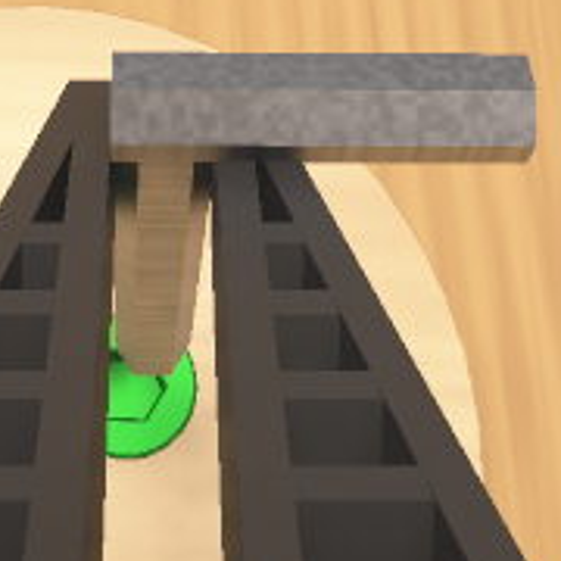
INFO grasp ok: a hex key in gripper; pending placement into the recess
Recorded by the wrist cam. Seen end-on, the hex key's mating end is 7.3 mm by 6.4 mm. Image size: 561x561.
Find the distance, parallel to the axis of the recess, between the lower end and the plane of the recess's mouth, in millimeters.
Hard to tell from nearly end-on: roughly 16 to 40 mm. A side view would help.
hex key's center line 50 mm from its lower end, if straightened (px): (149, 255)
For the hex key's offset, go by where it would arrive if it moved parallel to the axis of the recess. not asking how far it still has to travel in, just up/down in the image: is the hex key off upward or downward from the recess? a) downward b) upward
b
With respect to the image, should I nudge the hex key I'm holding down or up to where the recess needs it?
down
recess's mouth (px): (127, 384)
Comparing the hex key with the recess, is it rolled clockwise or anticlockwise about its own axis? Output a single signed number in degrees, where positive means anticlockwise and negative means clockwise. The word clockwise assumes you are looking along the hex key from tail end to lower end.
2
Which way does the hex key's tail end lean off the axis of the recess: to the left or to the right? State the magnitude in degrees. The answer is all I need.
right, 1°
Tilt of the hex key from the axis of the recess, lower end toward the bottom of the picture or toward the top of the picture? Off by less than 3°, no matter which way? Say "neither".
down
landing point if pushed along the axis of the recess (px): (153, 373)
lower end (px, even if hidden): (152, 342)
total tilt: 6°
